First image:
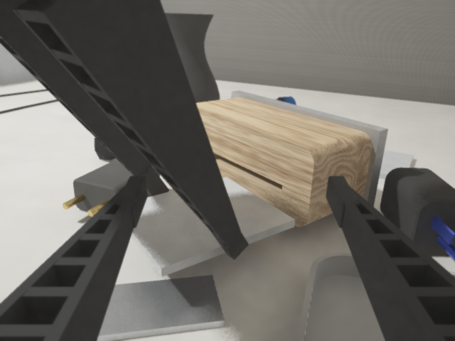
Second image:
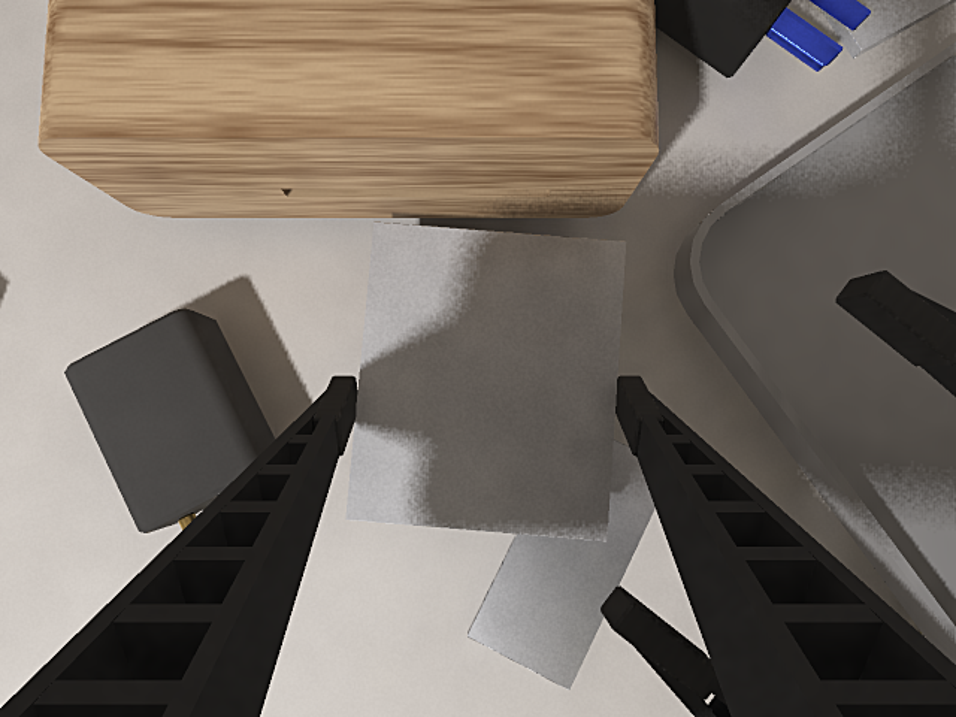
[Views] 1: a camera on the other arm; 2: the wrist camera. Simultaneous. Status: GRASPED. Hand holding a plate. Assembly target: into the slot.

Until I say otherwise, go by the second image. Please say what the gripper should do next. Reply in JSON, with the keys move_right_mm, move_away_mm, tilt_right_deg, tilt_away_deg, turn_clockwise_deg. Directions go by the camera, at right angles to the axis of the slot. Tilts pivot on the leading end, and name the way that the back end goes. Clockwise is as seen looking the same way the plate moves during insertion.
{"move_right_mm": -20.4, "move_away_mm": -8.4, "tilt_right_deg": 5, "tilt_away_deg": -2, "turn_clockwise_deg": 0}
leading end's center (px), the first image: [257, 199]
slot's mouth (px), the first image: [244, 171]
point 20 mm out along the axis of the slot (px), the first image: [218, 178]
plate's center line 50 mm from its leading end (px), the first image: [178, 223]
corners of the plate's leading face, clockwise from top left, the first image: [226, 176], [295, 219], [294, 226], [226, 183]
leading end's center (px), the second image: [499, 233]
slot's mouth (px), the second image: [417, 192]
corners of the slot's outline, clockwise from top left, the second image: [280, 189], [551, 189], [548, 196], [287, 196]
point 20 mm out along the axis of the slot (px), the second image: [416, 274]
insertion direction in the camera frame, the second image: [0.00, -1.00, 0.10]
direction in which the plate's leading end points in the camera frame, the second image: [0.08, -0.99, 0.07]
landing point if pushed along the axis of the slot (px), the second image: [499, 206]
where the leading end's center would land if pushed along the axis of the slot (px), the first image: [266, 196]
